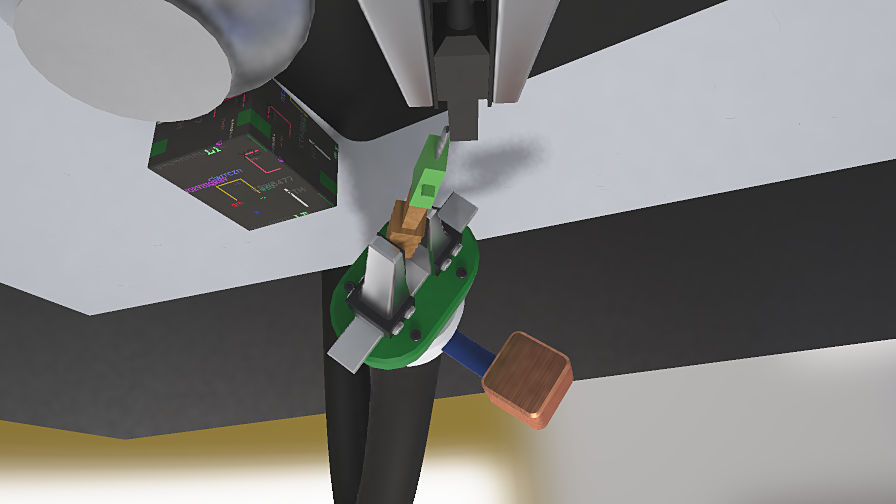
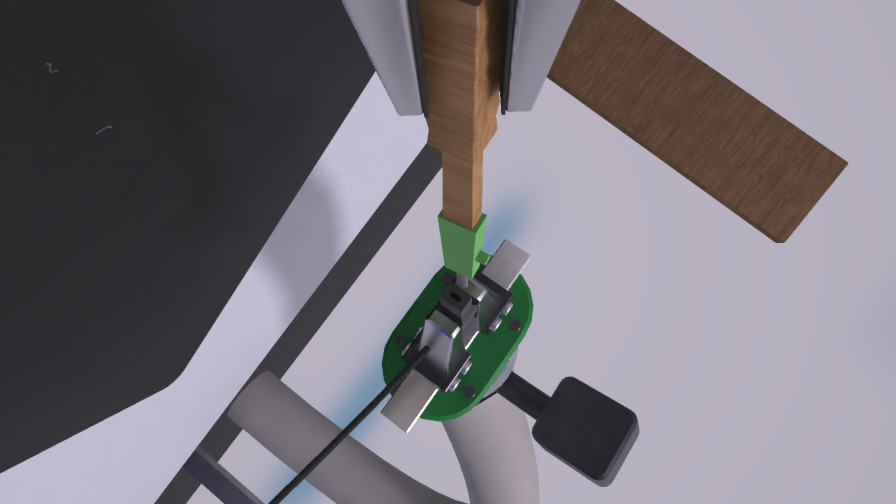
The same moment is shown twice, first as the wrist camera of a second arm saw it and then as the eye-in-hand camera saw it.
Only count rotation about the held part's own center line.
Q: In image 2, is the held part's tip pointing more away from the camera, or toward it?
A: away

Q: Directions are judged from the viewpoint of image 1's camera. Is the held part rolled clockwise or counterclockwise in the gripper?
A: counterclockwise

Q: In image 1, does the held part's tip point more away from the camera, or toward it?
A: toward

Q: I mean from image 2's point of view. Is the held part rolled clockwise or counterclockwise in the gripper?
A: clockwise
